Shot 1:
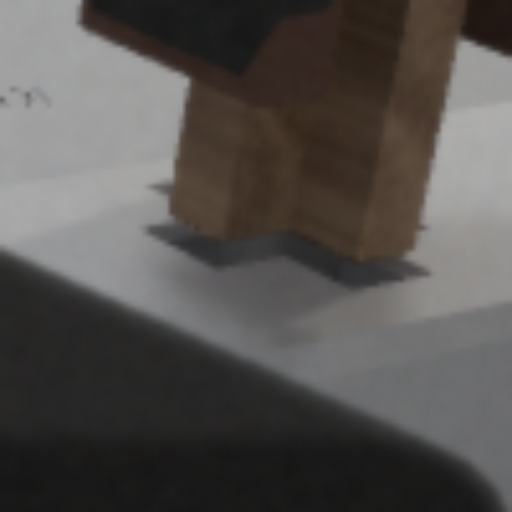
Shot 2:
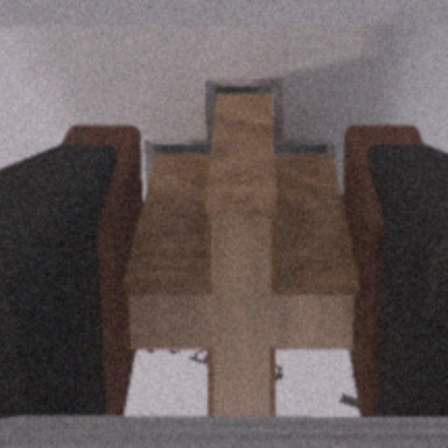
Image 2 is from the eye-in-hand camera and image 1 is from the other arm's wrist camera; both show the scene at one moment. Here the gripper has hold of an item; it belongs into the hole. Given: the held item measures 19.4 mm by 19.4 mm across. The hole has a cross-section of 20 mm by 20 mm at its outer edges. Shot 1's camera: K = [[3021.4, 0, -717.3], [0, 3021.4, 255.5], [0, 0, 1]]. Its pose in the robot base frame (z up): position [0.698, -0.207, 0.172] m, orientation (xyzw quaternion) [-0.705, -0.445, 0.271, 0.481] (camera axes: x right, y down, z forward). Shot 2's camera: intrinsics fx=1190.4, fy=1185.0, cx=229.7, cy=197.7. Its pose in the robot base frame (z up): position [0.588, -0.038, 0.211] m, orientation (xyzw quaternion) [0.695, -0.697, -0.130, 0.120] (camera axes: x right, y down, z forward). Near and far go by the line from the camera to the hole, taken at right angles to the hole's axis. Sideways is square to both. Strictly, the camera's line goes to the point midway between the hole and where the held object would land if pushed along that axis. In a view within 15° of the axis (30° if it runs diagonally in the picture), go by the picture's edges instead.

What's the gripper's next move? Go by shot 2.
It's lined up and straight, so slide it straight in.
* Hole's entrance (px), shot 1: [285, 228]
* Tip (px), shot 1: [289, 215]
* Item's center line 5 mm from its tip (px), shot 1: [301, 154]
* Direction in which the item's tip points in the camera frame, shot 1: [-0.05, 0.92, 0.39]
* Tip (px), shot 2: [244, 177]
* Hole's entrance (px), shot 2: [244, 174]
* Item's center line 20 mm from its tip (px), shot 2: [242, 247]
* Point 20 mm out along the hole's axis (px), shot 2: [243, 243]
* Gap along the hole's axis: 1 mm
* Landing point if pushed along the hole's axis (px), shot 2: [244, 174]
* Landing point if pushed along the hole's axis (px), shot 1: [286, 228]
